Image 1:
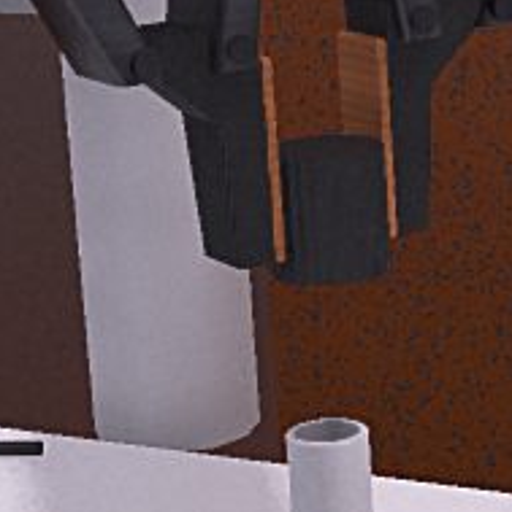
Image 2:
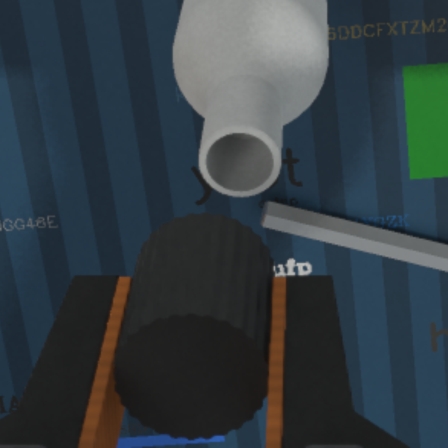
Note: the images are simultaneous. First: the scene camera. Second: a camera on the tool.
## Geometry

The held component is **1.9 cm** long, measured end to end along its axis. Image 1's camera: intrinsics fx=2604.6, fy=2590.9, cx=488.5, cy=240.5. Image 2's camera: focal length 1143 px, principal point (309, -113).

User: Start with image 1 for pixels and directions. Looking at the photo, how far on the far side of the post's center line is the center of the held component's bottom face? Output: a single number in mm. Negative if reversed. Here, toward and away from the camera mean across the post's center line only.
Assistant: +1.9
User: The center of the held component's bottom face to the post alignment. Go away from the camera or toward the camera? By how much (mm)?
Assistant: 1.9 mm toward
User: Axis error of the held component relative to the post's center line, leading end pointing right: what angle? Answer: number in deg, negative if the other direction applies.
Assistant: 0
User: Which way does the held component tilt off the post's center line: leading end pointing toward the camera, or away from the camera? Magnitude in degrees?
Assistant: 0°
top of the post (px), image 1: (326, 431)
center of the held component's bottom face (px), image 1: (332, 269)
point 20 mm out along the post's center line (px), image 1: (318, 307)
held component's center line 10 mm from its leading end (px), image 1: (327, 206)
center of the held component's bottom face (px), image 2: (205, 271)
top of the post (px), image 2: (239, 162)
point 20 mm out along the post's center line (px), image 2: (231, 243)
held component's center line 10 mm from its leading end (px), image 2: (198, 323)
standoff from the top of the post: 25.4 mm
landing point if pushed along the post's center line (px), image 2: (219, 164)
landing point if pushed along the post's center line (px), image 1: (342, 426)
